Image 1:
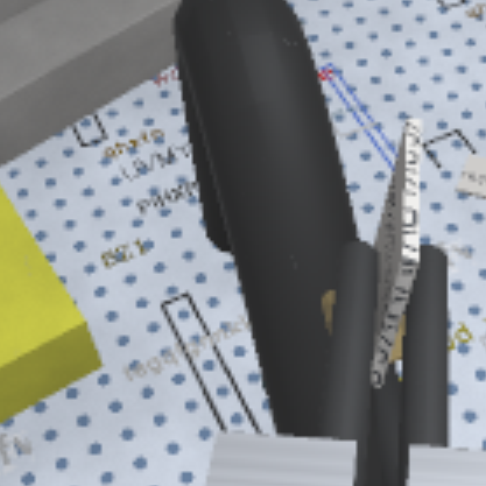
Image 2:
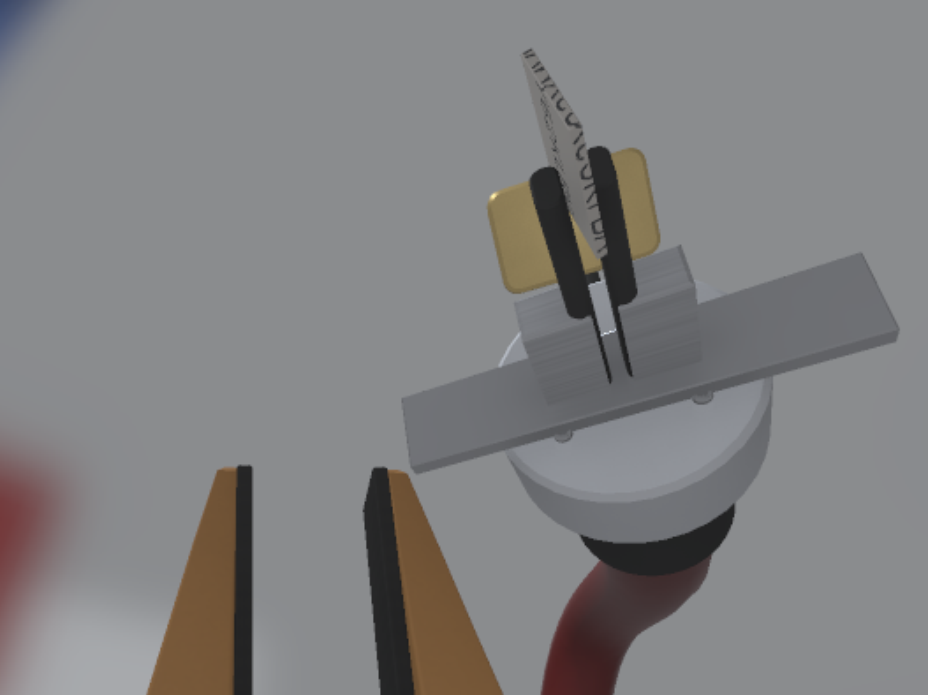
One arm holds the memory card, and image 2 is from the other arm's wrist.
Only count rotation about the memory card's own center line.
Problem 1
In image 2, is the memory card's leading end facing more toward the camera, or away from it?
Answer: toward
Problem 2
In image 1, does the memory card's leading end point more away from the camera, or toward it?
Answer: away
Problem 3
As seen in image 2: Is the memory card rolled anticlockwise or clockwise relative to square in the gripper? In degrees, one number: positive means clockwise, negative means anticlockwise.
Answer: -9
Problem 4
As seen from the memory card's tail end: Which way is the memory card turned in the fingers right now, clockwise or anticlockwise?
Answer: clockwise
